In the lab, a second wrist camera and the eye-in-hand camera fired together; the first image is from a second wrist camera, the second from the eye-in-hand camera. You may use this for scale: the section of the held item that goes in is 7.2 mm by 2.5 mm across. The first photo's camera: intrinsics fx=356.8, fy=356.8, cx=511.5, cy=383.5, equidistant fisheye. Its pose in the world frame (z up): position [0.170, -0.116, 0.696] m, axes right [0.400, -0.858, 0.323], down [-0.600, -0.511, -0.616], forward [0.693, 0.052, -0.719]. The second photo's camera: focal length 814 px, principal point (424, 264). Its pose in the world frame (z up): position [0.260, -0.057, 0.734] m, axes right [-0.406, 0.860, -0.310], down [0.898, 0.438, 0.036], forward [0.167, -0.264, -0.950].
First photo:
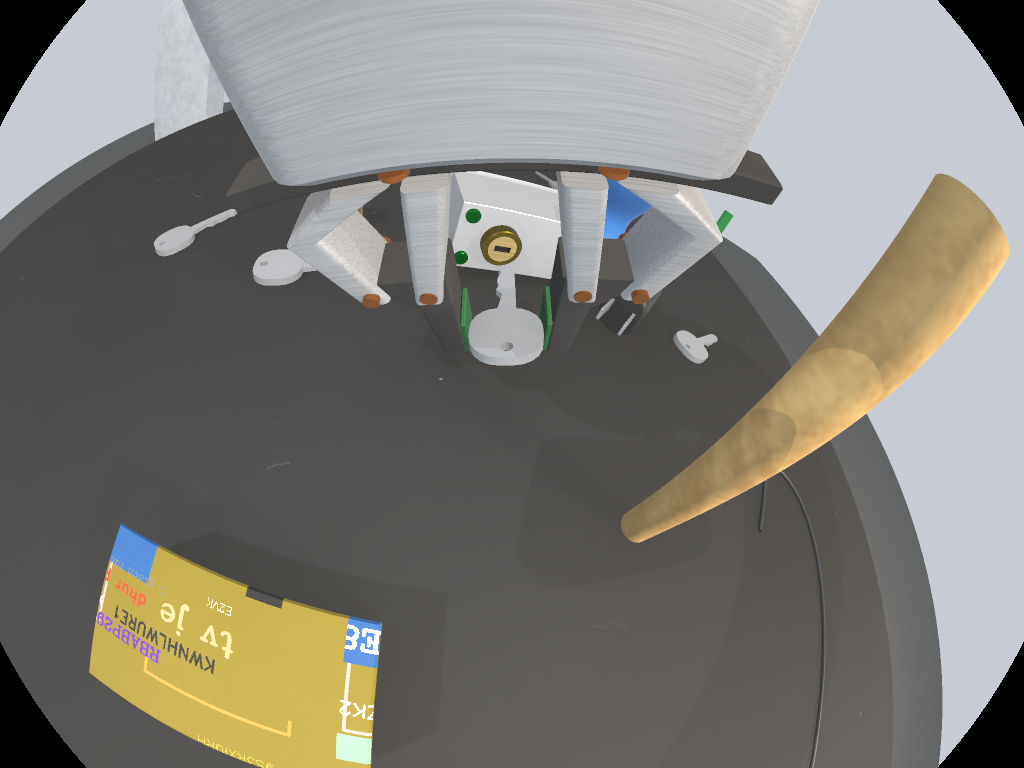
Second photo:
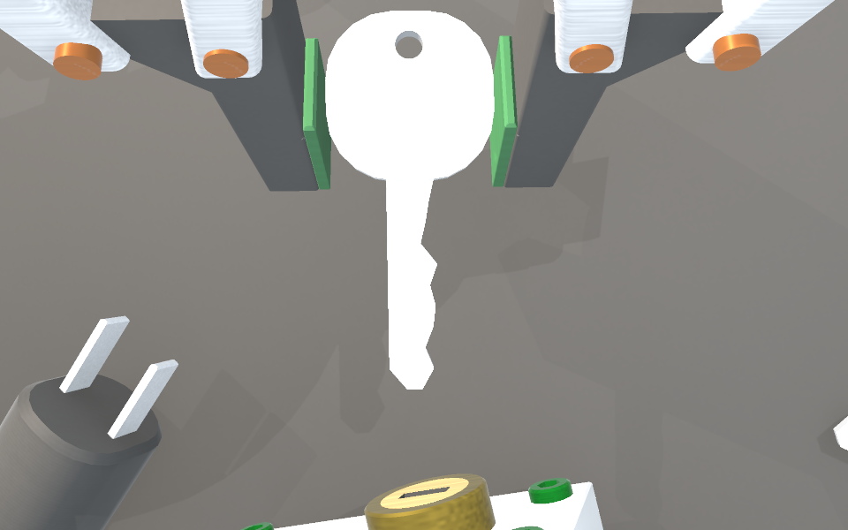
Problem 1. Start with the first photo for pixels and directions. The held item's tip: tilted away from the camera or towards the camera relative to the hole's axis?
Away
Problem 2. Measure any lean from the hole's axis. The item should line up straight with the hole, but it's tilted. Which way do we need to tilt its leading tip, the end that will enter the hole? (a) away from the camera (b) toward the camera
b
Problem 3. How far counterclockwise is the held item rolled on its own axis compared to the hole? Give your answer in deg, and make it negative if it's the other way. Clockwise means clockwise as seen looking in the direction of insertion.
19
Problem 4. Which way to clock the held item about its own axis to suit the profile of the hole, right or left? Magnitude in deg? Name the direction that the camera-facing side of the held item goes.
Right, 19 deg
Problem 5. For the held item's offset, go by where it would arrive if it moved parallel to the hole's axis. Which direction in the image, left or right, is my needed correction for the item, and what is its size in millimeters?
Right, 1.8 mm
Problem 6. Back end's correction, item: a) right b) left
a
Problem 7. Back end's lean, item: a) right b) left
b
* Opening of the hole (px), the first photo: (502, 249)
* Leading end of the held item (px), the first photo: (505, 267)
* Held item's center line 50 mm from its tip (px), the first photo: (506, 352)
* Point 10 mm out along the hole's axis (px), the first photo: (507, 261)
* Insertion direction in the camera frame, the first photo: [-0.23, -0.79, 0.57]
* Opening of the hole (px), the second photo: (424, 492)
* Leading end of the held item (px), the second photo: (414, 387)
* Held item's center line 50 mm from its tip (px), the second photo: (408, 41)
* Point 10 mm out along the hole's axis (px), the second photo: (408, 425)
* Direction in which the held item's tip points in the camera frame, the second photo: [0.02, 1.00, 0.03]
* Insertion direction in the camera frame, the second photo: [0.23, 0.97, -0.04]
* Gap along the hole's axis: 15.2 mm
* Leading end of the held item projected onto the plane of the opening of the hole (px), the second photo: (438, 490)
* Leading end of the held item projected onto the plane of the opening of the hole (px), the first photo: (497, 248)
